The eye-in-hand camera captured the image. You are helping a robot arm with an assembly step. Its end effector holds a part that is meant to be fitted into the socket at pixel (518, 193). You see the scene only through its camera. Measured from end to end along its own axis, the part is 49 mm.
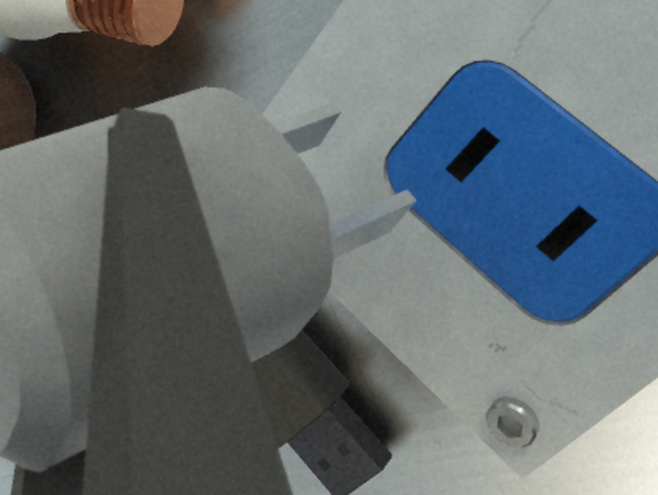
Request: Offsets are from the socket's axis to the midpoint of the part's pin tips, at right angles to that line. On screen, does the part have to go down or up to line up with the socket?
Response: Down

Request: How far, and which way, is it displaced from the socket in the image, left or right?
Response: 14.0 mm left

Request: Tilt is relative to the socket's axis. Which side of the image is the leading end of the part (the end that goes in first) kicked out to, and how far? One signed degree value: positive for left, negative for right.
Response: -18°

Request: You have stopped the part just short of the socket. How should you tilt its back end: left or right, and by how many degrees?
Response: Right, 18°
